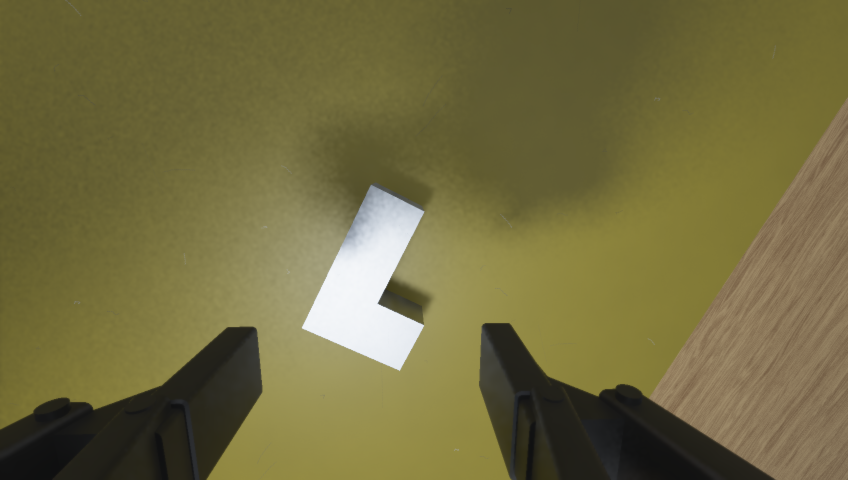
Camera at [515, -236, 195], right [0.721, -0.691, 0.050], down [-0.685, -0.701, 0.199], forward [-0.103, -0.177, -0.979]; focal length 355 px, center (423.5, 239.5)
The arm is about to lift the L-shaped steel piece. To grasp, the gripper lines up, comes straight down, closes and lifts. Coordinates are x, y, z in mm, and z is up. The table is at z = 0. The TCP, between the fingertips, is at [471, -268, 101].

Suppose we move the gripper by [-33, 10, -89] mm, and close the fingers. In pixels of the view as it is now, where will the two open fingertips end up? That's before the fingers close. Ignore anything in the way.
[271, 299] and [389, 298]

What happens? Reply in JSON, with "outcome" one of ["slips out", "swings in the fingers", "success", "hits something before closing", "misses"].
{"outcome": "hits something before closing"}
